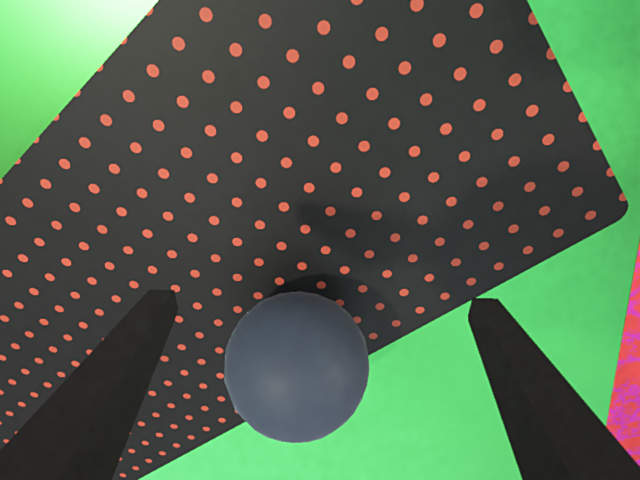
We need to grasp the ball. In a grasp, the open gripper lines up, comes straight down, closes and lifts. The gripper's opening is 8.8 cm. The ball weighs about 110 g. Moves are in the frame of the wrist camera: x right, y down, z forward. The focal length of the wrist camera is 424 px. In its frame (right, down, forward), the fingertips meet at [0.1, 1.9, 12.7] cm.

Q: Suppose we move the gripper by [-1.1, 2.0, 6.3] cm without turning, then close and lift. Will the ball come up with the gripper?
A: No
